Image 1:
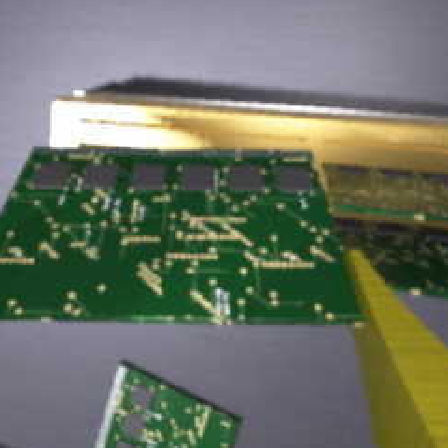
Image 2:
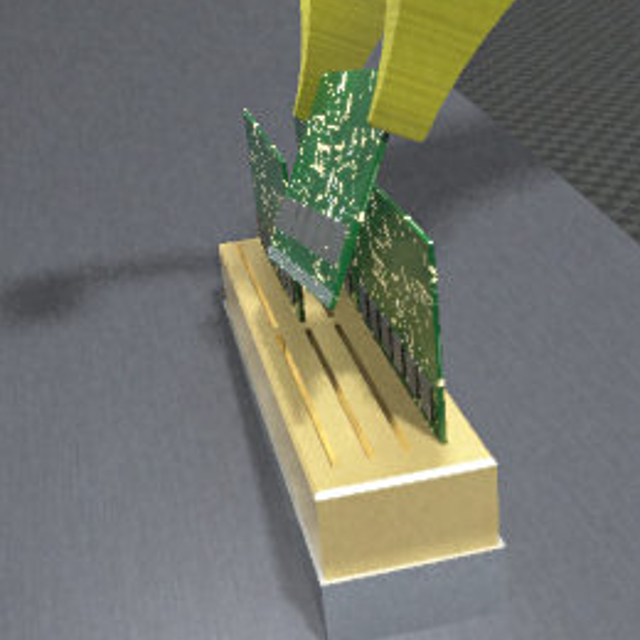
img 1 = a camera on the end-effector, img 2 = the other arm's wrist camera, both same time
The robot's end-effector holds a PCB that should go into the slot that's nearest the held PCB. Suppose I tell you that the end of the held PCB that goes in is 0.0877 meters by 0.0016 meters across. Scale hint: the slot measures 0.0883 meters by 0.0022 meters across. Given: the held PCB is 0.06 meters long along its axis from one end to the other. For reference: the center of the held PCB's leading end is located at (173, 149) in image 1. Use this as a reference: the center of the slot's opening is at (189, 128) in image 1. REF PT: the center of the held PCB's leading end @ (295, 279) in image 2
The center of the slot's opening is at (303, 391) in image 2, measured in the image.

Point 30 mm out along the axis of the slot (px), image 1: (170, 141)
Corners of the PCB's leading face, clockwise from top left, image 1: (41, 145), (305, 149), (304, 153), (42, 149)
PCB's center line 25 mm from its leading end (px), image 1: (167, 205)
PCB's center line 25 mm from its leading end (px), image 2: (322, 192)
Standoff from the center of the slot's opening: 33 mm
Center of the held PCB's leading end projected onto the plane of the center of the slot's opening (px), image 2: (309, 388)
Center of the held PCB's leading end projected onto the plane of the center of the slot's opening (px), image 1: (193, 134)
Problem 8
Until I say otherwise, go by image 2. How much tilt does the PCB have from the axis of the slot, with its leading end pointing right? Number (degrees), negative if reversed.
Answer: -24.1
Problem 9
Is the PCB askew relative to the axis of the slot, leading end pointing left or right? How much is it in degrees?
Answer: Left, 24.1 degrees
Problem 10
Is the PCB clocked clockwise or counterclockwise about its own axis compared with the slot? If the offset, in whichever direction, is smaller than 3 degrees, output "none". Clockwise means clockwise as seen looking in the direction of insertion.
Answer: none
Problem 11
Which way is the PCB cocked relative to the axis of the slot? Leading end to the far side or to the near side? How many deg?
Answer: Near side, 14.1 degrees
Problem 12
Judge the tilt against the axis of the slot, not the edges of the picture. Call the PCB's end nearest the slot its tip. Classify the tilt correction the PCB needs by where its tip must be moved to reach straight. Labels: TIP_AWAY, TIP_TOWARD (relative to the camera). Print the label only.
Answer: TIP_AWAY
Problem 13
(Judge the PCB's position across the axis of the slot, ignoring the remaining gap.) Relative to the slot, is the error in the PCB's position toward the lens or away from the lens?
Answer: Away from the lens
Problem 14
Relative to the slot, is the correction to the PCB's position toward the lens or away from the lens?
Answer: Toward the lens
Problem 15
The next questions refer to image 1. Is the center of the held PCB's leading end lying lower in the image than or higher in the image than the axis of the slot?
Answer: Lower
